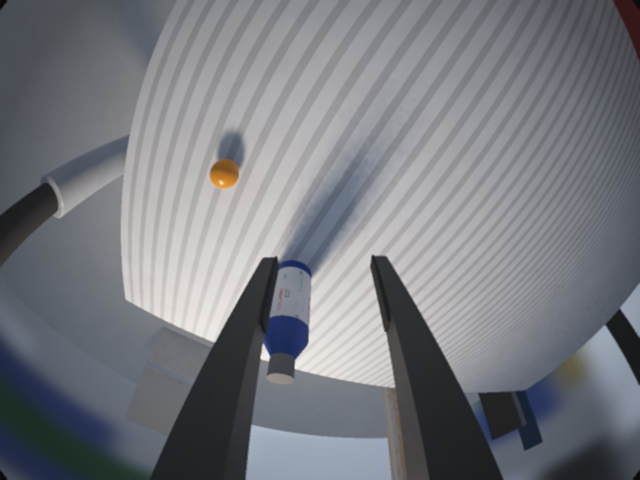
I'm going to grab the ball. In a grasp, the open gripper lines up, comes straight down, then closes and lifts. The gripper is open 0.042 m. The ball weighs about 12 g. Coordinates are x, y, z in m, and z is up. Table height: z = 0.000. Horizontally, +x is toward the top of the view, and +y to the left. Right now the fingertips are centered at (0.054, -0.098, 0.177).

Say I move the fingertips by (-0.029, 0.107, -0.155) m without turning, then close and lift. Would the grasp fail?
Yes.
